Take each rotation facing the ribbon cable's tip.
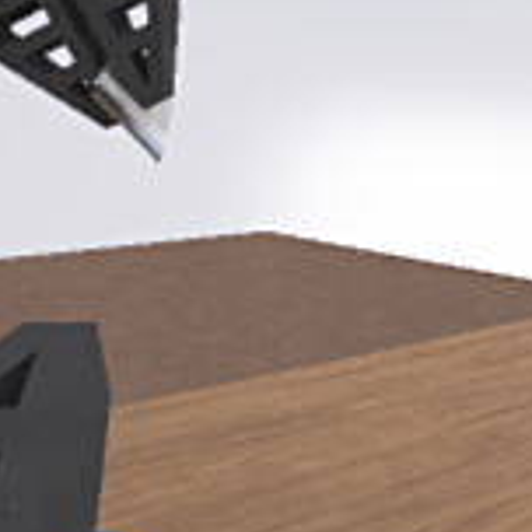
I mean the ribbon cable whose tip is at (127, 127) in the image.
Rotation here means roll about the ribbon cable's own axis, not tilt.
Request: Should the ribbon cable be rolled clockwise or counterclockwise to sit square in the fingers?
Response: Clockwise

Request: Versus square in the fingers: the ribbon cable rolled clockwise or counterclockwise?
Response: Counterclockwise
